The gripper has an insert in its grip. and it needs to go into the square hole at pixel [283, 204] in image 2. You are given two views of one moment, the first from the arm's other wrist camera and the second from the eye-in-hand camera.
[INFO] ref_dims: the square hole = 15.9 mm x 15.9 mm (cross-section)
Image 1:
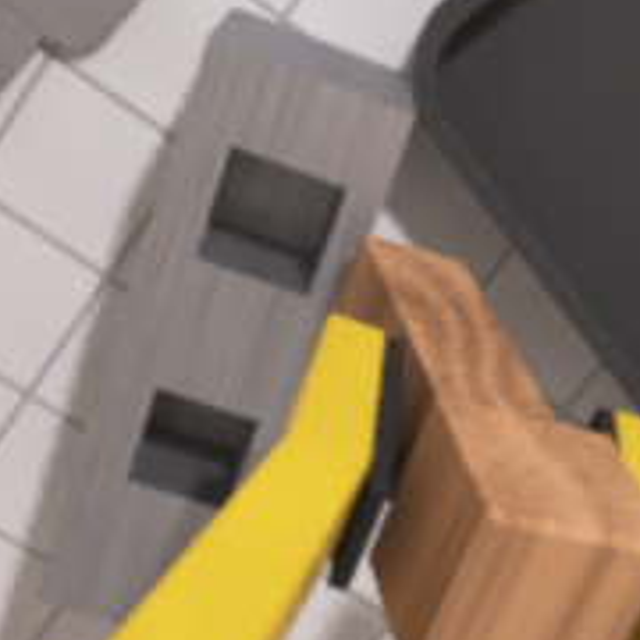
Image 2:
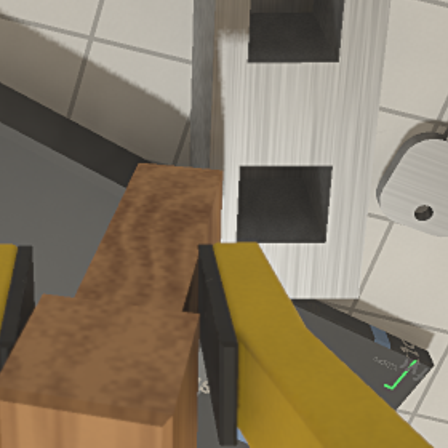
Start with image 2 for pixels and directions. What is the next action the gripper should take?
Tilt the insert's rear end 12 deg to the right and 8 deg away from the viewer, pivoting on its tip. Move the insert 17.2 mm to the right and 6.5 mm away from the viewer. Then slide it straight in.
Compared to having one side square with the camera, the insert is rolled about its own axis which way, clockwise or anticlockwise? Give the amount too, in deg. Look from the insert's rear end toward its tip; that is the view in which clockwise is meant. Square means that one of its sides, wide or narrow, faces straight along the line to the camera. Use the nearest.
17 deg anticlockwise
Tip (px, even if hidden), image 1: (393, 293)
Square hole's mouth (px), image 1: (270, 223)
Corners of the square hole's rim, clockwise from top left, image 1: (230, 145), (347, 188), (308, 297), (194, 257)
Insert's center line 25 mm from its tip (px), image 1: (435, 383)
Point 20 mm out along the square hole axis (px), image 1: (259, 263)
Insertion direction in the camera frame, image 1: [-0.08, -0.40, 0.91]
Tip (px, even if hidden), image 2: (180, 202)
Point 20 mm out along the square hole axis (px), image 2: (304, 272)
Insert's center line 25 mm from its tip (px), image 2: (154, 275)
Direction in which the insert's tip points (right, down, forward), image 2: [0.29, -0.32, 0.90]
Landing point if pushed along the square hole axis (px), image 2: (179, 193)
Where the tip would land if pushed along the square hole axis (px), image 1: (392, 286)
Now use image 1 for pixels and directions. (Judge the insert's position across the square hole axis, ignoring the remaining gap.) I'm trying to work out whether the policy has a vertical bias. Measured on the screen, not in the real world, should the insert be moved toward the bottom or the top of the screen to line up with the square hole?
Top
